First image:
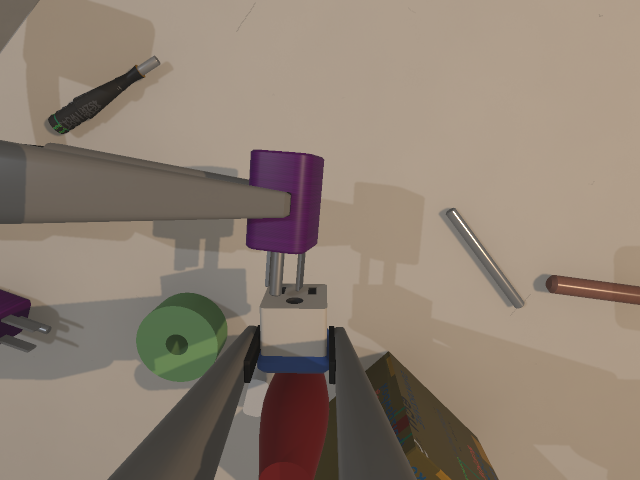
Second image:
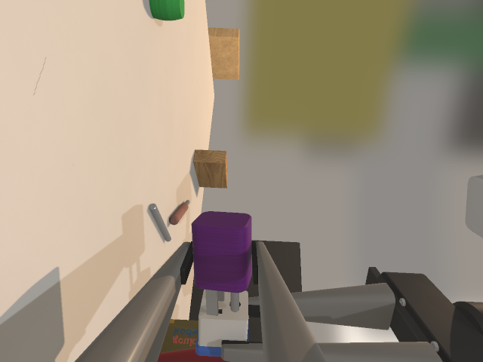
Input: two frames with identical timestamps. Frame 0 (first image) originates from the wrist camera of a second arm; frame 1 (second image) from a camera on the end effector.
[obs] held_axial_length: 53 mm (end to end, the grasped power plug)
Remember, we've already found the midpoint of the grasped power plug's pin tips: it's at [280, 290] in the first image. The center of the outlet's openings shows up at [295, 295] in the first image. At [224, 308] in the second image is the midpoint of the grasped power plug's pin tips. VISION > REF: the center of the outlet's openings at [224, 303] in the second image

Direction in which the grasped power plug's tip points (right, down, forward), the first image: [-0.08, 0.98, 0.16]
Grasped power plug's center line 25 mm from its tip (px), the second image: [223, 267]

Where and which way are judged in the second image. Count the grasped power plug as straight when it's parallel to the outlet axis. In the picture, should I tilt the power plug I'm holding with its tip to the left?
Yes

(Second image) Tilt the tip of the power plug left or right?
Left
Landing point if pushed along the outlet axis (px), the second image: [224, 311]
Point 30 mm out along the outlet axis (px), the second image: [226, 258]

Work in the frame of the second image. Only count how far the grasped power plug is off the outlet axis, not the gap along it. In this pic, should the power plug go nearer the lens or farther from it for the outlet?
Farther

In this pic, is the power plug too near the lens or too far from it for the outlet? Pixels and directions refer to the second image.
Too near
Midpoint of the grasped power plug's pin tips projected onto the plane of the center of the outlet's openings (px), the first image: [280, 295]
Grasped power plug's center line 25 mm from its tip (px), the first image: [284, 227]

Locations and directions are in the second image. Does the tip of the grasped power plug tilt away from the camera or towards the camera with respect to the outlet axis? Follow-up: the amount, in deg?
4 degrees towards
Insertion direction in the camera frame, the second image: [-0.05, 0.95, 0.30]

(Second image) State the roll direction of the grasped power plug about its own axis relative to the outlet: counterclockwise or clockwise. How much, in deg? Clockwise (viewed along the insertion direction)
11 degrees clockwise

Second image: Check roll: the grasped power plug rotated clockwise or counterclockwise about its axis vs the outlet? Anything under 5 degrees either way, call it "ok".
Clockwise
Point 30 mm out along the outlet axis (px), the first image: [295, 220]
